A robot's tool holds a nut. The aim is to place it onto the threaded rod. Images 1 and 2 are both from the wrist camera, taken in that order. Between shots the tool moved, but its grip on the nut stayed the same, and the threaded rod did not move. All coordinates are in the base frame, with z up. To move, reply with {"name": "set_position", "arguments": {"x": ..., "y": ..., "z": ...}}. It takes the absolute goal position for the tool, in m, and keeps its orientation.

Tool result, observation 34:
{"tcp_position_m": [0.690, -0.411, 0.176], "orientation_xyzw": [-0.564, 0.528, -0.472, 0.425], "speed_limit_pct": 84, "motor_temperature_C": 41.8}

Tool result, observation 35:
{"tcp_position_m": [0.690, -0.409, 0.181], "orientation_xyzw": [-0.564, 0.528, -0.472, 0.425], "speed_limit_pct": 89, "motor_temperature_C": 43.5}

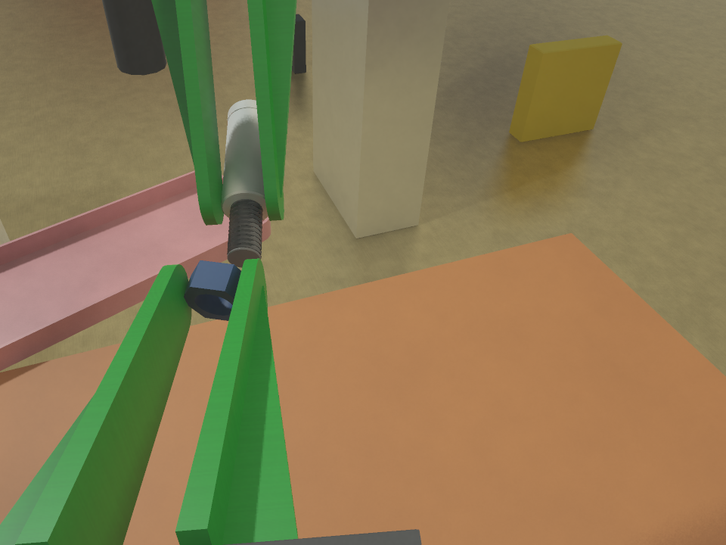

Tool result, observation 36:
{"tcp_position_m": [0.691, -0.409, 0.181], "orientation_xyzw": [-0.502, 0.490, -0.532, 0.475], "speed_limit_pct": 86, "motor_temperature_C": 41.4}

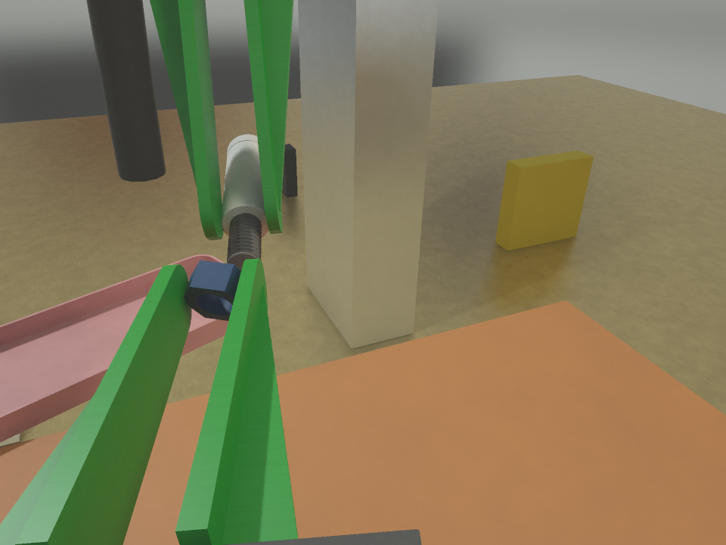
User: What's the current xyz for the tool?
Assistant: [0.691, -0.409, 0.181]
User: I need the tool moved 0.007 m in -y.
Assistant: {"name": "set_position", "arguments": {"x": 0.691, "y": -0.416, "z": 0.181}}
